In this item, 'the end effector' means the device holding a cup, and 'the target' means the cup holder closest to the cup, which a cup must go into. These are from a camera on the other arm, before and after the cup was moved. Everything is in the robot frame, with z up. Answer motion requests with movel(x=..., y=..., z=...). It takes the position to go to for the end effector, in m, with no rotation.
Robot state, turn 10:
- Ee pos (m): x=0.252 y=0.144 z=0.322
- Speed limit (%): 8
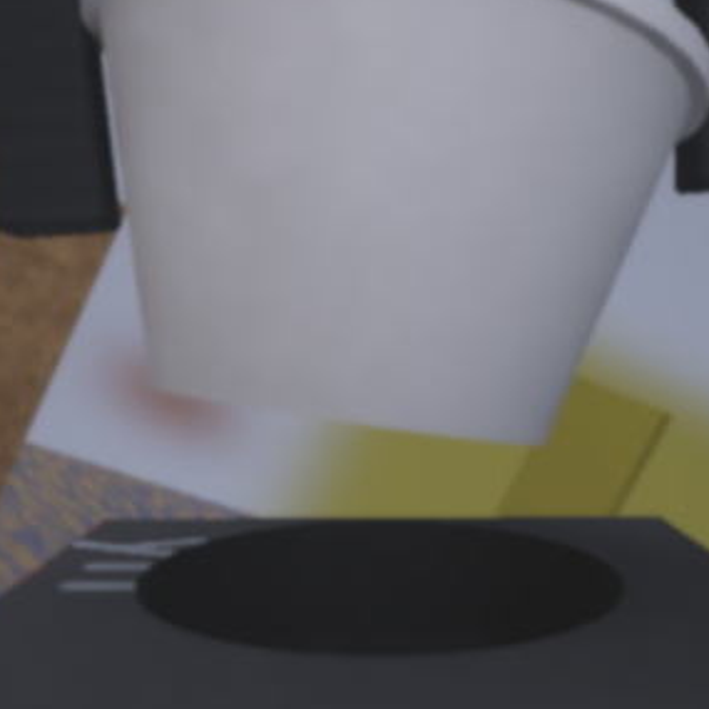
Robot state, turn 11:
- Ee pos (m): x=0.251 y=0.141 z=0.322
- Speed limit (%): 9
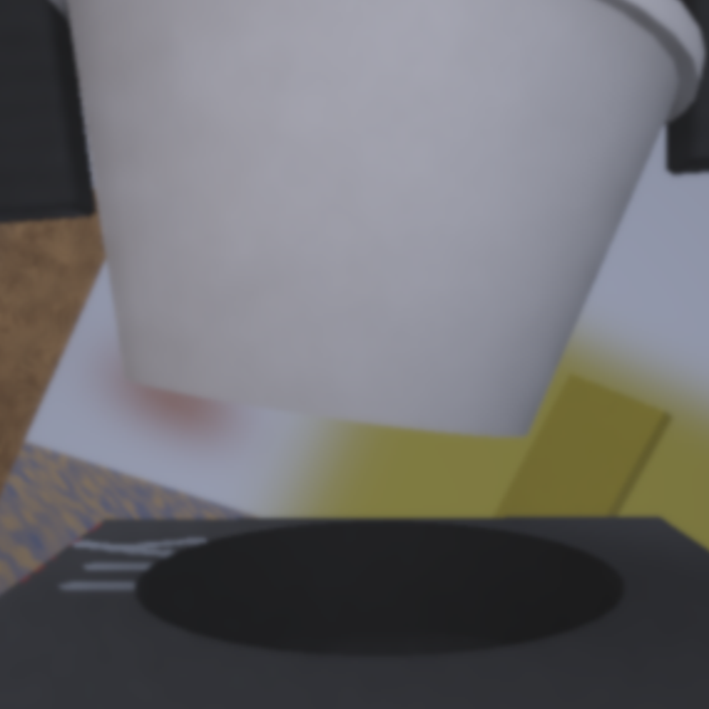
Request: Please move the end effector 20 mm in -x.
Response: movel(x=0.231, y=0.141, z=0.322)
